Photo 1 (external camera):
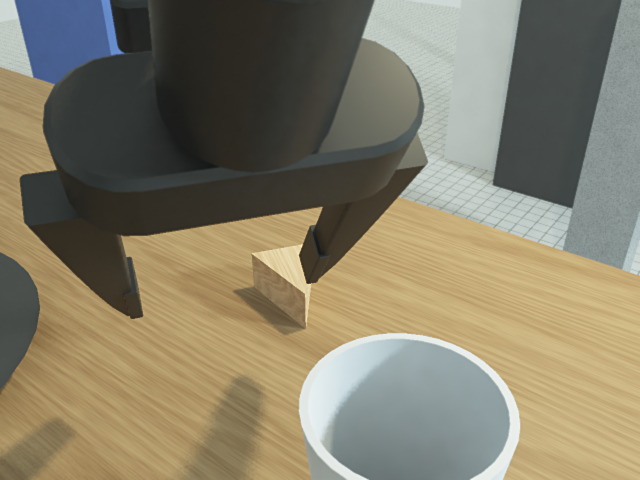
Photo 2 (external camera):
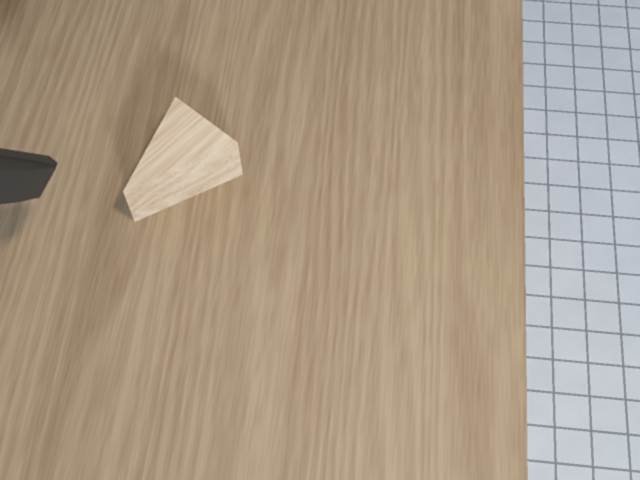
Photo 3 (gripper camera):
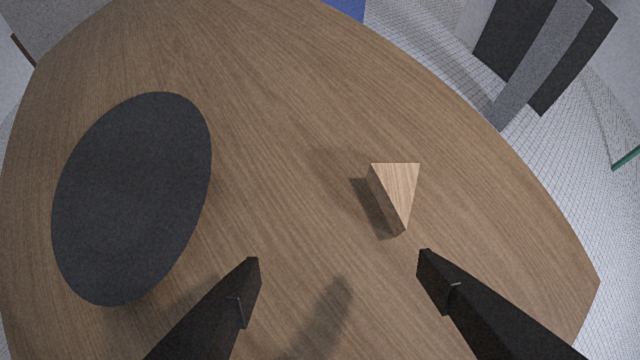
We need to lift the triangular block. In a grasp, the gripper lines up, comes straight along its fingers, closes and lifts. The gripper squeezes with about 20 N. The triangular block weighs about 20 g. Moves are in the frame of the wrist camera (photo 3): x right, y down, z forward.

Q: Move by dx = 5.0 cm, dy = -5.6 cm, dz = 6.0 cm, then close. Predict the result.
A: A finger catches its edge, and pushes it aside.

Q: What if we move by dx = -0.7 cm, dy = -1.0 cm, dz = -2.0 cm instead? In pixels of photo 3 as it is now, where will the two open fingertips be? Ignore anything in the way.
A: [233, 264] and [419, 257]

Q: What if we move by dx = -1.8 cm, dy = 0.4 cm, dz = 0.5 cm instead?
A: [232, 271] and [384, 268]

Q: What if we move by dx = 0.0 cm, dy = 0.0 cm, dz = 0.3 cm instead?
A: [261, 269] and [415, 261]

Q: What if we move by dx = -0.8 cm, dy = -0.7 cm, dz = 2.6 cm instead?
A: [257, 245] and [391, 240]

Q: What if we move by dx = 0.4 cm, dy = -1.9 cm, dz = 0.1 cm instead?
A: [266, 236] and [425, 228]

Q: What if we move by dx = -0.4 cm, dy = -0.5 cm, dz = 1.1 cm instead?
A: [258, 255] and [405, 249]

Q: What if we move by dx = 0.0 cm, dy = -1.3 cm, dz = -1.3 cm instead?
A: [253, 254] and [428, 246]

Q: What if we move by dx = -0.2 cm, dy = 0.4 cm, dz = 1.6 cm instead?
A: [263, 268] and [403, 262]
